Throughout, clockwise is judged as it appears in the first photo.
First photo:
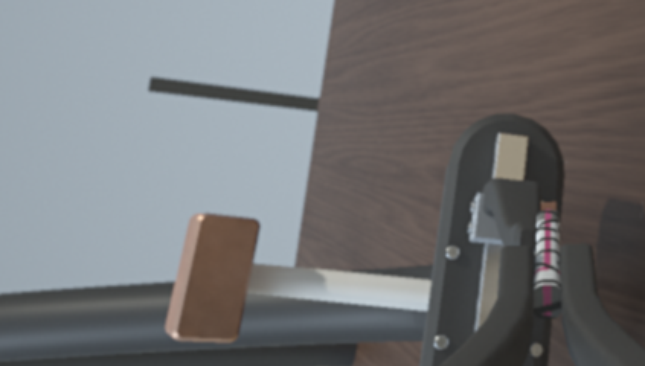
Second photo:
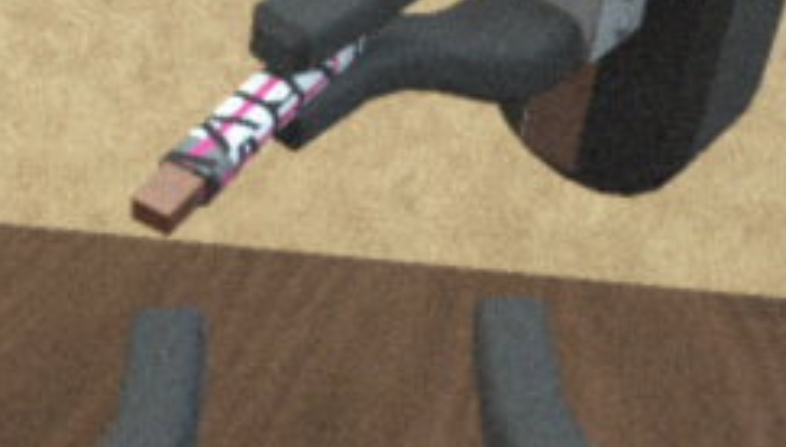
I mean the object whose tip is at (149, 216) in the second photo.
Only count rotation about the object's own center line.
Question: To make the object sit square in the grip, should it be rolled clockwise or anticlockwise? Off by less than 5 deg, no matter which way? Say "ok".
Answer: ok
